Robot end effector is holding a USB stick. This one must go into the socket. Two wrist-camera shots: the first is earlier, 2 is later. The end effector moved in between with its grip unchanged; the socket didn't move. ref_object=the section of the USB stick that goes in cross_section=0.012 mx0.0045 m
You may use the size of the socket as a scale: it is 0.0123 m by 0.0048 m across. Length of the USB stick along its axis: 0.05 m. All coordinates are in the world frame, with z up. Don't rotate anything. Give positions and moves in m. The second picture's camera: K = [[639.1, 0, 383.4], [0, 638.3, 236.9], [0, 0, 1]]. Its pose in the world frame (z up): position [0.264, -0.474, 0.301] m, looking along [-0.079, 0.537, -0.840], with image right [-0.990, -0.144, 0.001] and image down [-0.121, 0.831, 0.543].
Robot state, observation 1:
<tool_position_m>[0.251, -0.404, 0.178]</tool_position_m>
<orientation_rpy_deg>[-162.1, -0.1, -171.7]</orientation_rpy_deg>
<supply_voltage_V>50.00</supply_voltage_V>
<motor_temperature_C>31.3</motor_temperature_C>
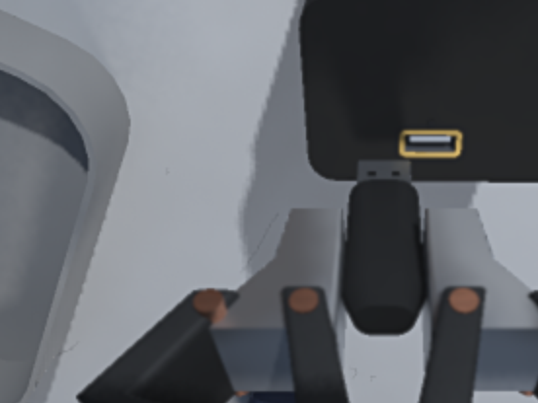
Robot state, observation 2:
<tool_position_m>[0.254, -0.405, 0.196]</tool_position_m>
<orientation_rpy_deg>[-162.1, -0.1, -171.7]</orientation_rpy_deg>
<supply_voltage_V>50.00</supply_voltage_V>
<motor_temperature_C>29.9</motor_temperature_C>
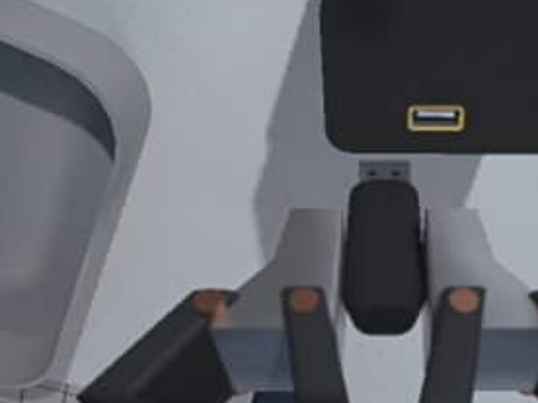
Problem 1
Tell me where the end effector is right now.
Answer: [0.254, -0.405, 0.196]
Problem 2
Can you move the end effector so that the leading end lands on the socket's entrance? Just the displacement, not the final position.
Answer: [-0.013, -0.004, -0.024]
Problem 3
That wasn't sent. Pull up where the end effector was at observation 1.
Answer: [0.251, -0.404, 0.178]
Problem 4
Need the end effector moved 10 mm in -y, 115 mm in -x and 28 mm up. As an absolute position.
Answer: [0.139, -0.415, 0.224]
